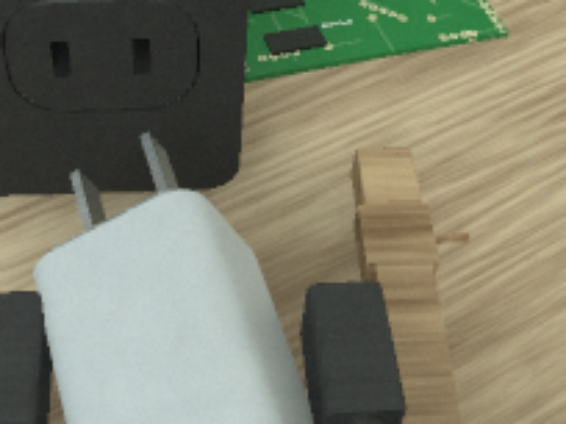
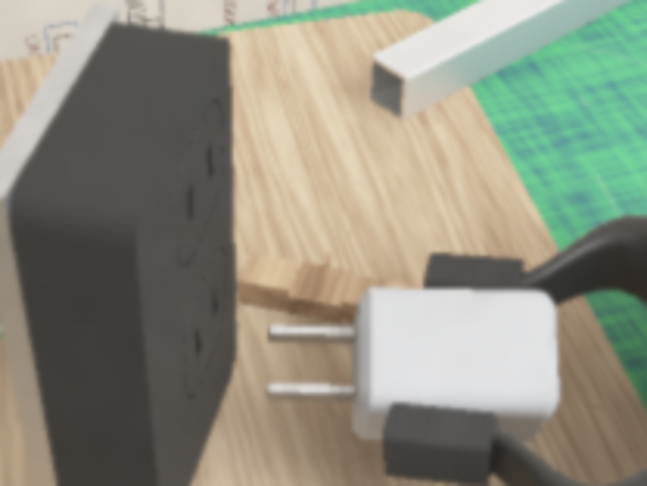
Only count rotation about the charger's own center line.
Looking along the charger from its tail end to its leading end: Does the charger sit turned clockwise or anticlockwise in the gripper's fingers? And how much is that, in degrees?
anticlockwise, 25.3 degrees

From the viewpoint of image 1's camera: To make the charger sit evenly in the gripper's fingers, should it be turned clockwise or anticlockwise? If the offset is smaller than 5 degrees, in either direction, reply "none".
clockwise

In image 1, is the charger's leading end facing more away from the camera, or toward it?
away
